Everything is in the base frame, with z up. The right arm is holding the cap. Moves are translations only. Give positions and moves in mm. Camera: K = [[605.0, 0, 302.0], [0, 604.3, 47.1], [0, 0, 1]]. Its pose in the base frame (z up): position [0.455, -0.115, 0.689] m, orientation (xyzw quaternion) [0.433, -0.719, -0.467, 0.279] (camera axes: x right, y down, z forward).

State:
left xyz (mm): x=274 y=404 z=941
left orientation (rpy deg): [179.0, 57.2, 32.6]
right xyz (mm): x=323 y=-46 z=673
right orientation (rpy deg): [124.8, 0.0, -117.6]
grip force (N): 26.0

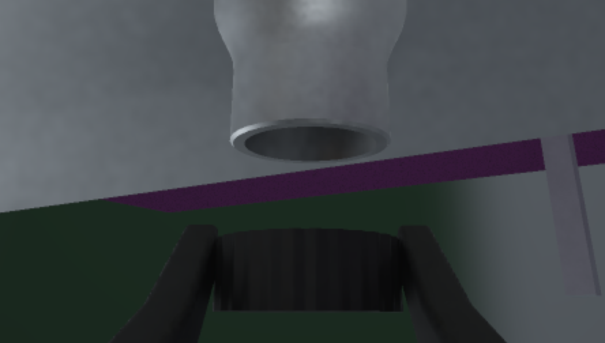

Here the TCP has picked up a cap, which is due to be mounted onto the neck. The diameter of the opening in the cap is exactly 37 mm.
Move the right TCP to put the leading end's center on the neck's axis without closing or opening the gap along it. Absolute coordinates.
x=334 y=-52 z=673
